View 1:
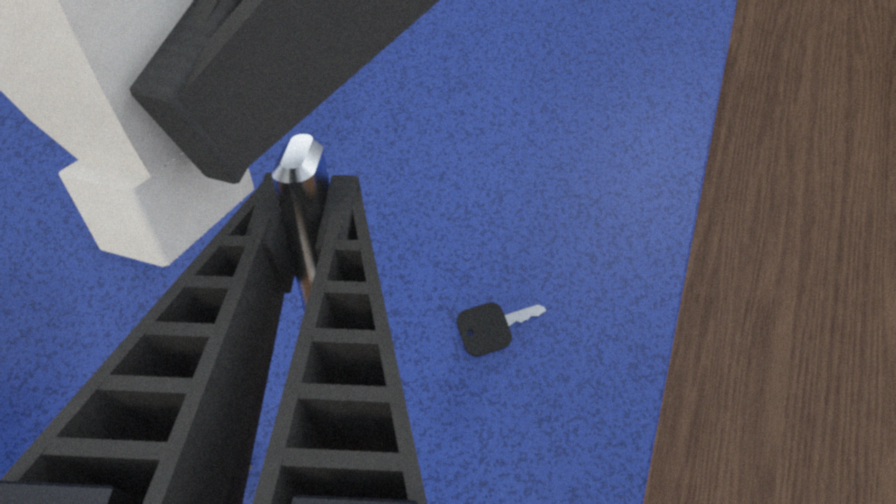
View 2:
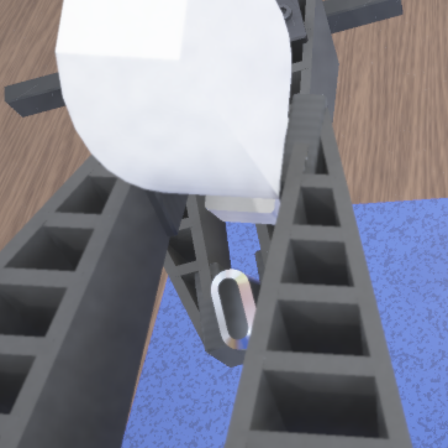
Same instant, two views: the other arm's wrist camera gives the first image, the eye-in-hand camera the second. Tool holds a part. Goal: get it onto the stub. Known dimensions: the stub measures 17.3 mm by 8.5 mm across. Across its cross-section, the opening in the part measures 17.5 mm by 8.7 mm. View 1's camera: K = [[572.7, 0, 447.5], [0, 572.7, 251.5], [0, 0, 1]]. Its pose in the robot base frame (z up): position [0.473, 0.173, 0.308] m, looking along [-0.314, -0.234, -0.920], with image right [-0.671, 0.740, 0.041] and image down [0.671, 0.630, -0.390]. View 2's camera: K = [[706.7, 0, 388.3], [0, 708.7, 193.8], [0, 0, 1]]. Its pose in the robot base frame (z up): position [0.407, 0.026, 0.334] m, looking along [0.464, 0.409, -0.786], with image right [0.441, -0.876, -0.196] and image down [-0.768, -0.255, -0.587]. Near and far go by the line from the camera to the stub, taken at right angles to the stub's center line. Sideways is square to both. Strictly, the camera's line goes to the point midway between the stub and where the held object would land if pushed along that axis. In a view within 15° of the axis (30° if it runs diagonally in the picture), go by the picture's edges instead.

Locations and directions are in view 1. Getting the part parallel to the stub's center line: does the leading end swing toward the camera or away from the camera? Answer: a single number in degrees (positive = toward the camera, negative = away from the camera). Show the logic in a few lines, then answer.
If it were straight, the part would be seen about 56° from end-on
It's seen about 58° from end-on
Its tail end leans 58 - 56 = 2° away from the camera, so its leading end points toward the camera
Final answer: -2

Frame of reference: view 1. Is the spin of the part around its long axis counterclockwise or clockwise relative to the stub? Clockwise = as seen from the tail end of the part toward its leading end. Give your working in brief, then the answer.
Across its leading end, its midline runs from (131, 259) to (225, 181)
Matched to the stub, that would run from (154, 262) to (205, 180)
So it's rolled about 20° clockwise
Final answer: clockwise

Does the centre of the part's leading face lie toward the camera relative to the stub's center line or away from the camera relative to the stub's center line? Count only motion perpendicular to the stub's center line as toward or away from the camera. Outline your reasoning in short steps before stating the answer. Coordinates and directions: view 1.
View 1: leading end at (182, 217), stub at (296, 150)
View 2: leading end at (256, 172), stub at (233, 308)
Let g be the gap along the axis, d the offset away from view 1's camera, and s the offset to the right in view 1
s ≈ -22.1 mm
In view 1 it looks -8.0 mm out along the axis: 0.87 g + 0.5 d + 0.05 s = -8.0
In view 2 it looks 2.3 mm out along the axis: 0.25 g - 0.77 d + 0.59 s = 2.3
Solving: g = 3.0 mm, d = -19.0 mm
Final answer: toward

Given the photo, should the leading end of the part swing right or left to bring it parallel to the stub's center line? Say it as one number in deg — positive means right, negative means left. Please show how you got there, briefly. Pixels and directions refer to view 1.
Leading end at (182, 217)
30 mm back along its center line: (106, 32)
If it were straight, that would be at (113, 33)
The difference has a component of 7.6 px left
At about 8.5 px/mm, that's 7.6 / 8.5 = 0.9 mm
Its tail end leans asin(0.9 / 30) = 2° that way, so its leading end points right
Final answer: -2

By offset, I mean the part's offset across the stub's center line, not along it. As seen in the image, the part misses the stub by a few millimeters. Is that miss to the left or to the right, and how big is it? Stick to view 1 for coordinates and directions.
To the left, 22.1 mm

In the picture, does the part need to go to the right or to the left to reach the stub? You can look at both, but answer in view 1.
It needs to go to the right.
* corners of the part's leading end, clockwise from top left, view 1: (97, 250), (195, 175), (257, 188), (166, 269)
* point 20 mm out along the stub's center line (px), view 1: (278, 53)
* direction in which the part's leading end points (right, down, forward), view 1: [0.03, 0.77, 0.64]
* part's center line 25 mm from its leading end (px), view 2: (233, 139)
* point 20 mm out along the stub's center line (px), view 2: (206, 302)
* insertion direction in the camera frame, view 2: [0.03, 0.21, 0.98]
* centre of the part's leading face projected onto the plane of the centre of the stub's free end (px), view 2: (259, 175)
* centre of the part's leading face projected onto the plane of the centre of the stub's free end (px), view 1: (187, 231)

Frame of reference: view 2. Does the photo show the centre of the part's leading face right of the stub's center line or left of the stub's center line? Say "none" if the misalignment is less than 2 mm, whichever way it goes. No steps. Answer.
right

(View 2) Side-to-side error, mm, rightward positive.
4.6 mm
